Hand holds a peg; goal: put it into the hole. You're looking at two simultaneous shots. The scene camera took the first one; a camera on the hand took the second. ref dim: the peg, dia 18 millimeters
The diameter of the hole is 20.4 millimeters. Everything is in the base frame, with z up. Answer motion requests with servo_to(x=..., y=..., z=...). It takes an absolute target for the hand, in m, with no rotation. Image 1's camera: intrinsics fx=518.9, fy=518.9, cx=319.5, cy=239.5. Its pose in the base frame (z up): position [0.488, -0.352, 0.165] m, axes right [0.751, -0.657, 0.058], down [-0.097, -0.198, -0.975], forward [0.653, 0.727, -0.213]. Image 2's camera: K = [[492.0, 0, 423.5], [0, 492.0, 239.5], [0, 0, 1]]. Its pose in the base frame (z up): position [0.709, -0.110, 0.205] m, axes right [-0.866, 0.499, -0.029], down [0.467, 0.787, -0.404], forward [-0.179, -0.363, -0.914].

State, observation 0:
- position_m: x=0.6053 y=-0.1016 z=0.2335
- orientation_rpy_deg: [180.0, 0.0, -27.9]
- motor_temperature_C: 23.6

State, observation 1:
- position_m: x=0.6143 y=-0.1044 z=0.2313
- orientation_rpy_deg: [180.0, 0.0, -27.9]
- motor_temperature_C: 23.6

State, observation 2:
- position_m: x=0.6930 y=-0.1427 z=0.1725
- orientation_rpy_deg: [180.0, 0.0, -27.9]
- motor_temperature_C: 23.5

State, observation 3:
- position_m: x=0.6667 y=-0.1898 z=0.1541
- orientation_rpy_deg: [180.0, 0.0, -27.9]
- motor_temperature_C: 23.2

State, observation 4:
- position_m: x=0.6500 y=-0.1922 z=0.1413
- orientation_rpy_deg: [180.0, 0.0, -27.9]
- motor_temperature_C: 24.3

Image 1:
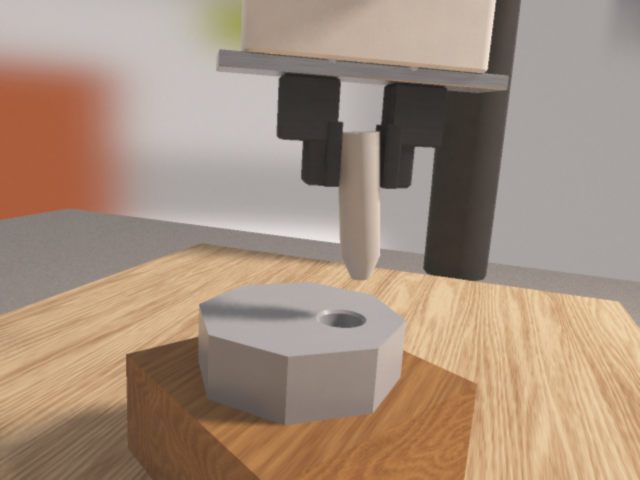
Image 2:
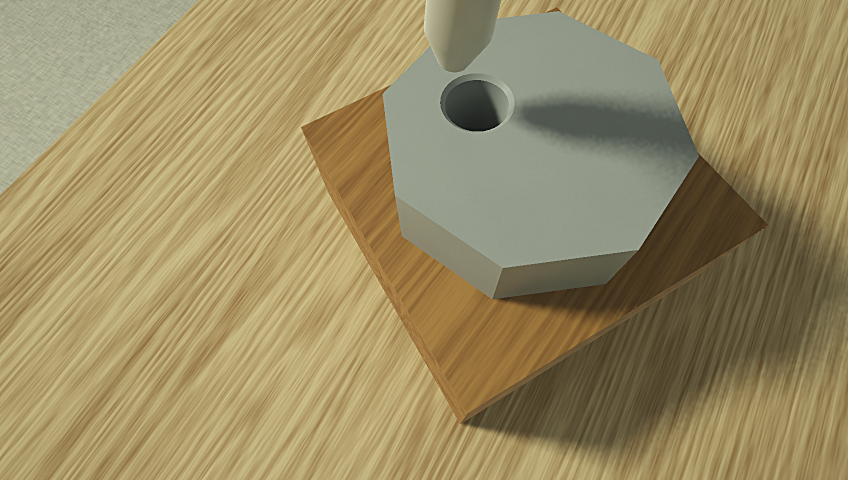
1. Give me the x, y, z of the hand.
x=0.6500 y=-0.1922 z=0.1413
